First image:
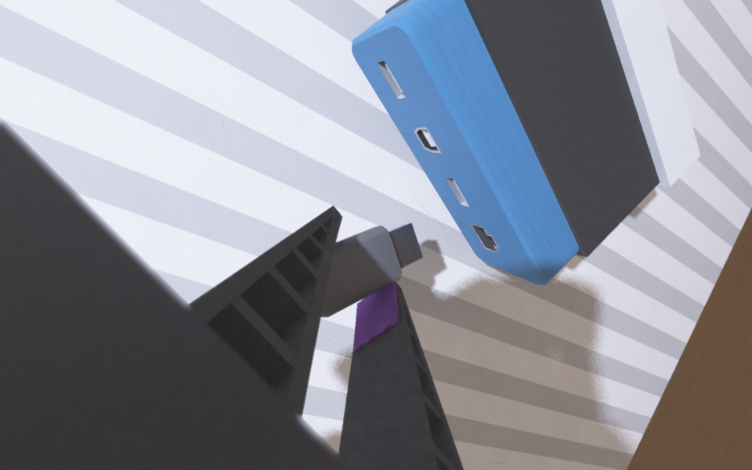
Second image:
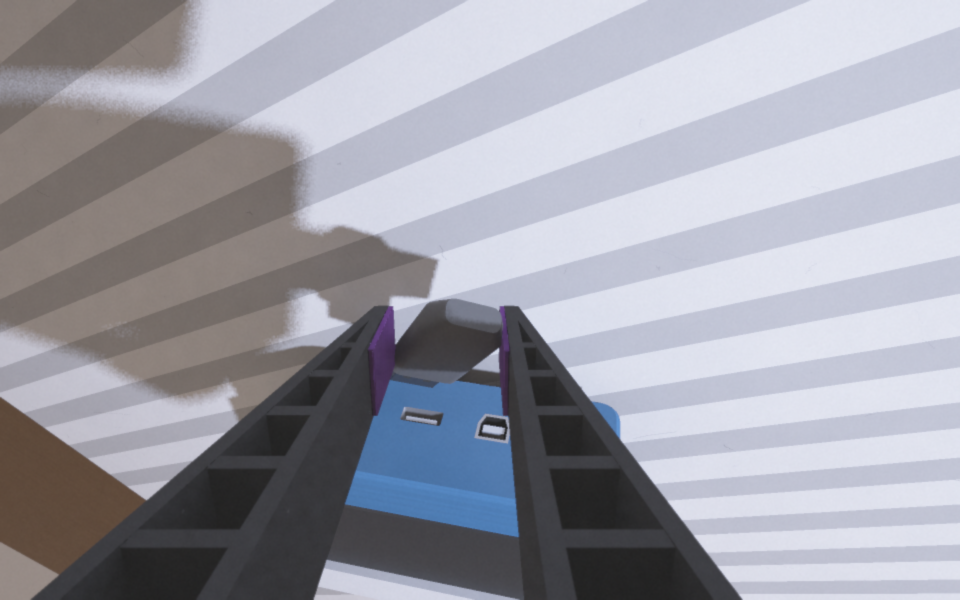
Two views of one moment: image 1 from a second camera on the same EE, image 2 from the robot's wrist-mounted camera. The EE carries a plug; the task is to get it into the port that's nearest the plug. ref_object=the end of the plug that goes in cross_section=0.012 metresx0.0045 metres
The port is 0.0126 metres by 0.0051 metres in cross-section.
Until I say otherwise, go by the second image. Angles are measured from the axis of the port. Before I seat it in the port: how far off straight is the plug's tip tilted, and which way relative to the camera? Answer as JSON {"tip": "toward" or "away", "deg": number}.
{"tip": "away", "deg": 28}
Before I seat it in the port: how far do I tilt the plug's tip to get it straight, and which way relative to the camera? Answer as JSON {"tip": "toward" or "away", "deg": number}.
{"tip": "toward", "deg": 28}
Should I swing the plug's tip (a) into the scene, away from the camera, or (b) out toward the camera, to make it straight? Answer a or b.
b
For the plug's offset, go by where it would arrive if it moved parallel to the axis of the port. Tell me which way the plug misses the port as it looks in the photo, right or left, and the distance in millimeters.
Left, 1.4 millimeters
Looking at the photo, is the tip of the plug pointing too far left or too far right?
It's pointing too far left.
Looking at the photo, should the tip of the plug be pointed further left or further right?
It should be pointed further right.
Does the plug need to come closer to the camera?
No.
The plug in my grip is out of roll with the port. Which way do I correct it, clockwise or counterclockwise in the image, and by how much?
Clockwise, by 11°.
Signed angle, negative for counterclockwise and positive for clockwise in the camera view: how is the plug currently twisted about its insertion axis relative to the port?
-11°
